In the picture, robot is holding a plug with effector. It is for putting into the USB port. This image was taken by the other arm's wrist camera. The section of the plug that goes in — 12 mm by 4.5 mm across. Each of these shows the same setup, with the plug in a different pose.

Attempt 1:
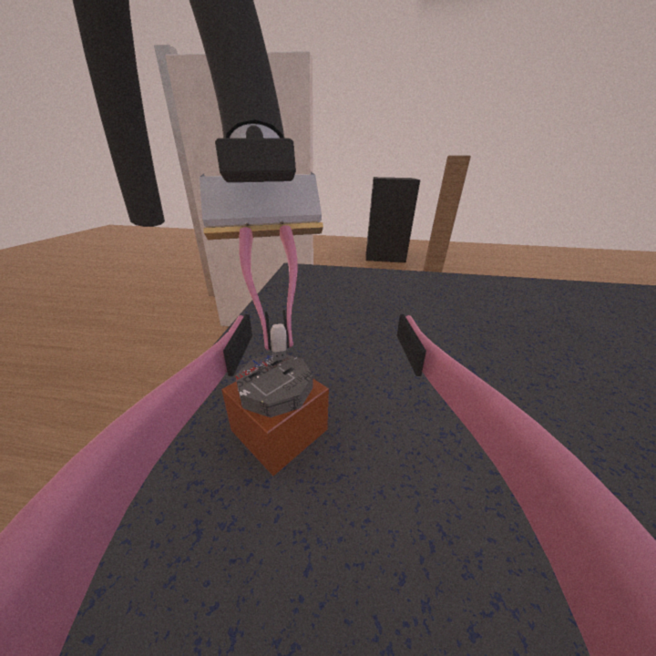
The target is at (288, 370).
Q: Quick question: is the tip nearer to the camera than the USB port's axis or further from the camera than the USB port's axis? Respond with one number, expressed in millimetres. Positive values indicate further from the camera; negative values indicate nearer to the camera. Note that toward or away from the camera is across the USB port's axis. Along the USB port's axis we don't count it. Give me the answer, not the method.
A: 11.4

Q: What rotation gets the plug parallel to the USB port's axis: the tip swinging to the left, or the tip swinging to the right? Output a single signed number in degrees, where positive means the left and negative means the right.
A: -2
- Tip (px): (279, 358)
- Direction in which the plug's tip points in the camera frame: [-0.06, 0.84, 0.53]

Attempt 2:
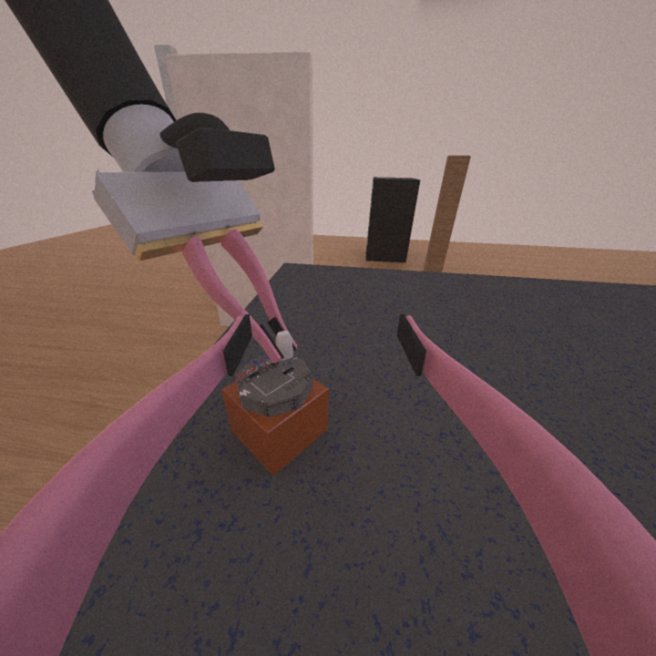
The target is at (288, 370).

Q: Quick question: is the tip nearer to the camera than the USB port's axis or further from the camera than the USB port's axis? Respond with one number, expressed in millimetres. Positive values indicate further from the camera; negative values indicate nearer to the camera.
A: -3.4

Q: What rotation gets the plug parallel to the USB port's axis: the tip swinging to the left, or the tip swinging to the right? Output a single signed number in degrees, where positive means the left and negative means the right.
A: 0
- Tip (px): (286, 367)
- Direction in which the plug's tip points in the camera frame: [-0.01, 0.85, 0.53]

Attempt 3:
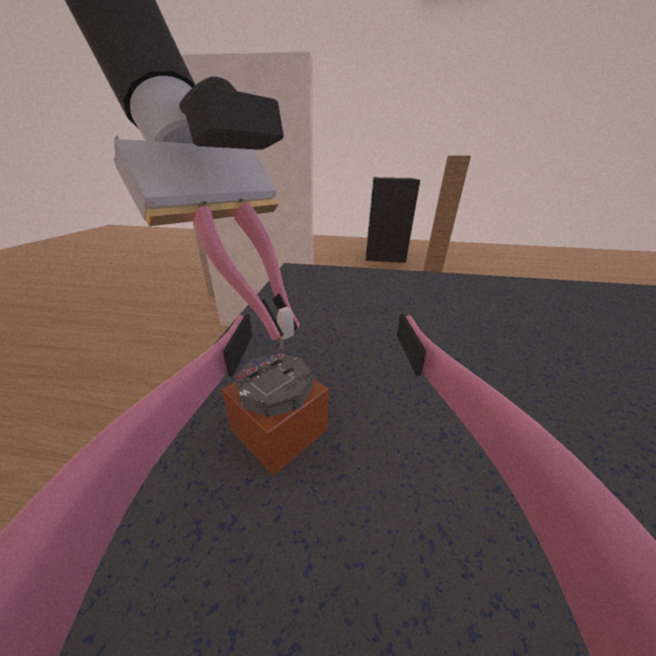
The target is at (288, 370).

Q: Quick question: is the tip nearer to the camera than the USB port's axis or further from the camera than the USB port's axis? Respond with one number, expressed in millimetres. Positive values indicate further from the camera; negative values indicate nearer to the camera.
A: 0.0

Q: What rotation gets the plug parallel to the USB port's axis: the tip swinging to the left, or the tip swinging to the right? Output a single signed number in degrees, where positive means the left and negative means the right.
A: 0
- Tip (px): (287, 346)
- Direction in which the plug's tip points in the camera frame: [-0.02, 0.85, 0.52]

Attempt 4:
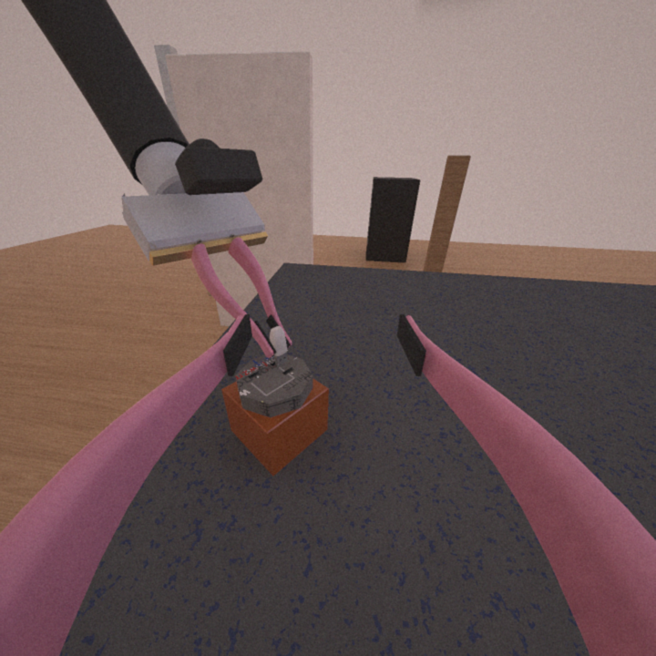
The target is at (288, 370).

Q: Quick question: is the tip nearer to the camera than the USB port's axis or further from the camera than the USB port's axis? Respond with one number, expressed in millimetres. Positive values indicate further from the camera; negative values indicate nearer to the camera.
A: 7.1

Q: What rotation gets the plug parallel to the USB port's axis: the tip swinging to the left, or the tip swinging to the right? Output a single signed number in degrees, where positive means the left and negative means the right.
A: 4
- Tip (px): (281, 363)
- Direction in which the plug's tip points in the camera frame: [0.07, 0.88, 0.46]

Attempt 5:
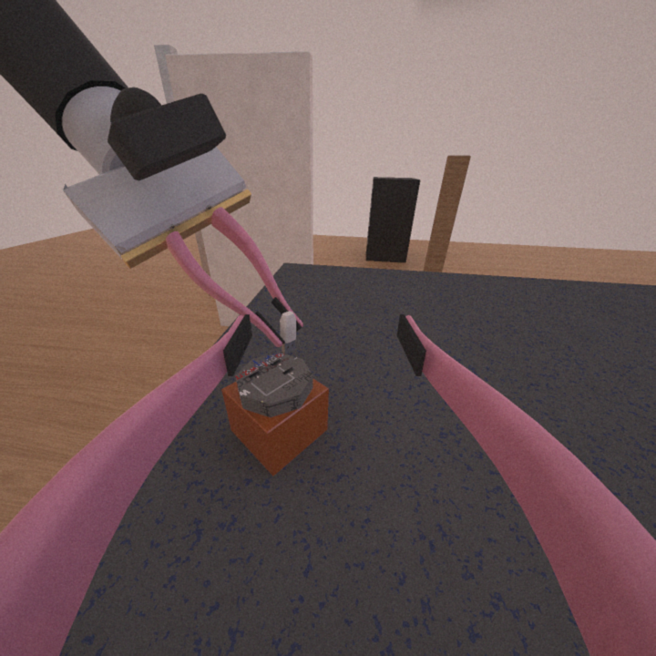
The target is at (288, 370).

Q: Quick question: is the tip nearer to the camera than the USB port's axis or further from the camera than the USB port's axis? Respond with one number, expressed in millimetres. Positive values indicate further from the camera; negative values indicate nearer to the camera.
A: -1.3

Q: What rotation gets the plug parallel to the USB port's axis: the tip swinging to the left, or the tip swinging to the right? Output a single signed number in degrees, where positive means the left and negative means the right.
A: -2
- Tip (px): (288, 350)
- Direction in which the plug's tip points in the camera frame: [-0.06, 0.86, 0.51]

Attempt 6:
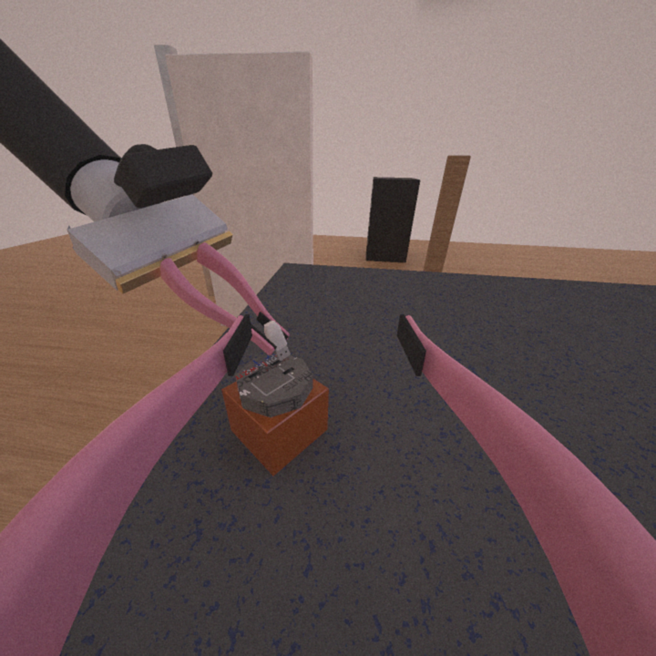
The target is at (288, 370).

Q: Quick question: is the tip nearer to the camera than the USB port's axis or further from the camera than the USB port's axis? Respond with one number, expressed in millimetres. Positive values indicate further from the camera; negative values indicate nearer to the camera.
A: 3.6

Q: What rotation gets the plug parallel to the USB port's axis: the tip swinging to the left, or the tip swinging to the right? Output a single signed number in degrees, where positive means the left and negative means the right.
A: 17
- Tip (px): (284, 357)
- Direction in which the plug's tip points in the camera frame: [0.29, 0.83, 0.48]

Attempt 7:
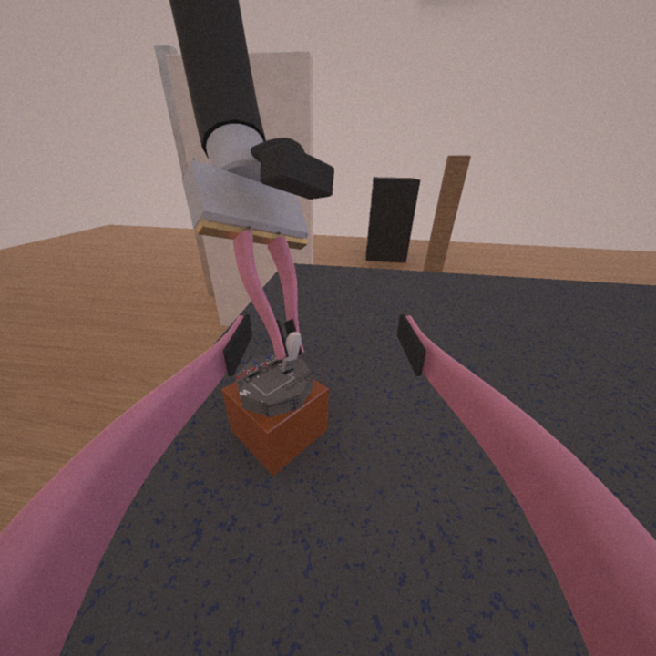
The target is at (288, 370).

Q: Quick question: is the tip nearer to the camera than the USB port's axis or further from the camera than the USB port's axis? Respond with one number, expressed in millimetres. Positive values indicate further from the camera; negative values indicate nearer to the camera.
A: 1.4

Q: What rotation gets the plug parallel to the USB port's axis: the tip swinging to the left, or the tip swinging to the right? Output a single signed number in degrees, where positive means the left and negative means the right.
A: -15
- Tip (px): (287, 368)
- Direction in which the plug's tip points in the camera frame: [-0.25, 0.89, 0.37]

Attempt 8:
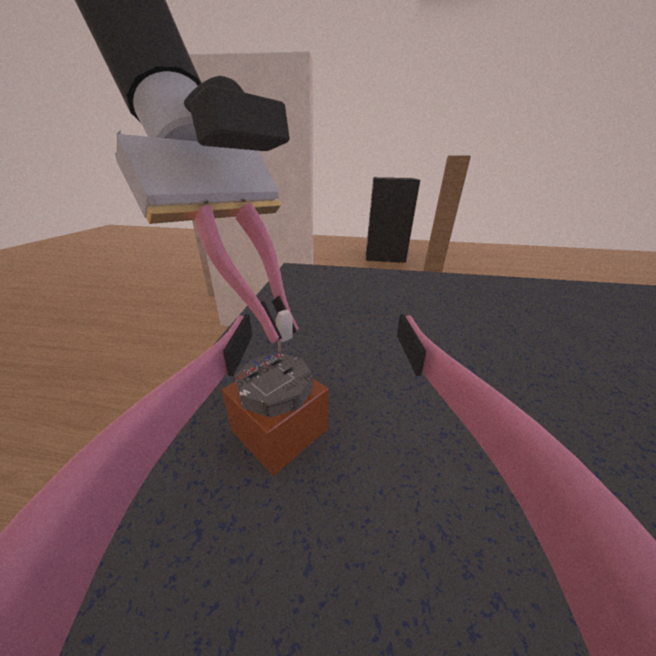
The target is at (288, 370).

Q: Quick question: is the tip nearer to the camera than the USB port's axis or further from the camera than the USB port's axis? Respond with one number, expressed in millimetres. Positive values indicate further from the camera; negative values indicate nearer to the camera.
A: -1.2

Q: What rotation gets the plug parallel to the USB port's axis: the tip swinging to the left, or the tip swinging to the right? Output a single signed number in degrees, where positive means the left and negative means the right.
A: -2
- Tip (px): (284, 349)
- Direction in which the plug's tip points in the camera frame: [-0.06, 0.85, 0.52]
